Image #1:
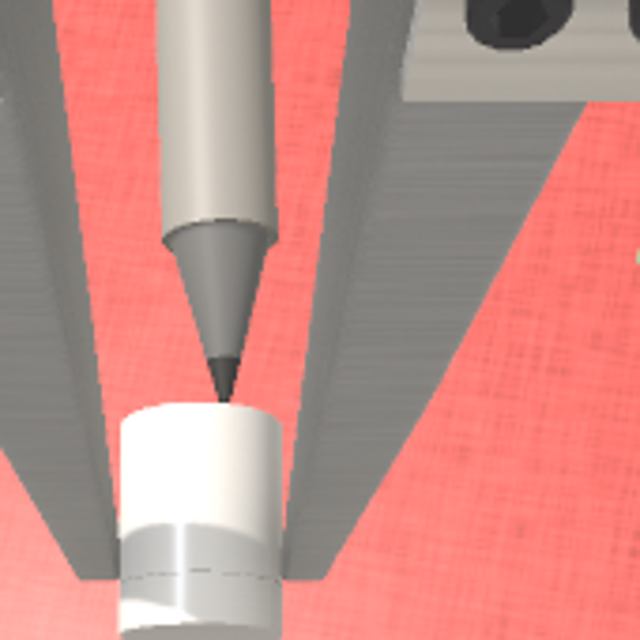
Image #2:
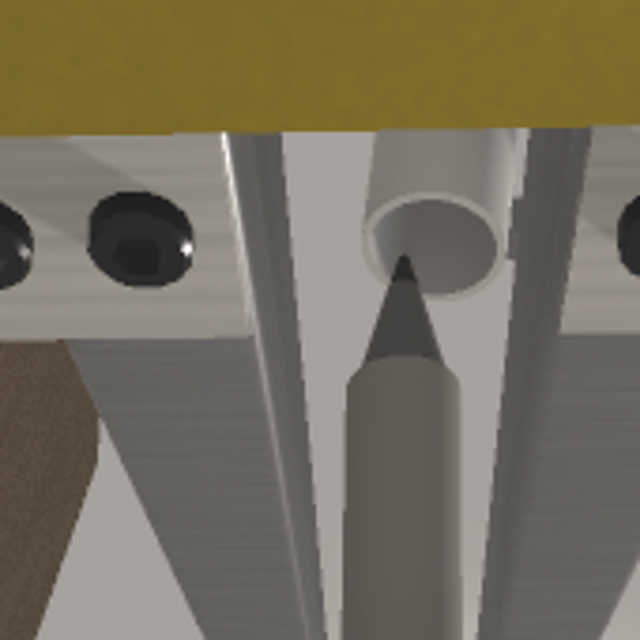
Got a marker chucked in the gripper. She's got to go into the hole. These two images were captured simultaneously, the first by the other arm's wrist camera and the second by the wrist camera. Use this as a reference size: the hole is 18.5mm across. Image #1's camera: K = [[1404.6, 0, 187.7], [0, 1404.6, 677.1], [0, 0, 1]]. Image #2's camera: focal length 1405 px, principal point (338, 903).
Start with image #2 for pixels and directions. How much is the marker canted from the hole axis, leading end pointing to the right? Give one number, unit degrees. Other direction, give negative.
-5
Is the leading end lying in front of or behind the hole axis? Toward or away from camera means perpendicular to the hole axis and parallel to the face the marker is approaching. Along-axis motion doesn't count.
In front
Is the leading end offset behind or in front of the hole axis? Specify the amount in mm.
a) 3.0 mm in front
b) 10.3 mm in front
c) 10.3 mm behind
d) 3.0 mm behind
a
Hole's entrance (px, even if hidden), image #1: (201, 428)
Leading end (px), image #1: (224, 401)
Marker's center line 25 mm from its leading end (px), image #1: (219, 219)
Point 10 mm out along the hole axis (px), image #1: (201, 355)
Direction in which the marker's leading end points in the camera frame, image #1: [0.03, 1.00, -0.04]
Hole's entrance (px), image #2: (433, 249)
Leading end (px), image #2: (403, 258)
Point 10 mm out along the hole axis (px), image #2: (427, 305)
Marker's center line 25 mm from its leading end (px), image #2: (403, 410)
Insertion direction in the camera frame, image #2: [0.11, -0.95, 0.30]
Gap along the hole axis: 5.0 mm
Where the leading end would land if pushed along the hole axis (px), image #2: (407, 230)
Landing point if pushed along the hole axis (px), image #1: (224, 437)
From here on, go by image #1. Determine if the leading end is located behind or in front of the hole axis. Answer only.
Behind
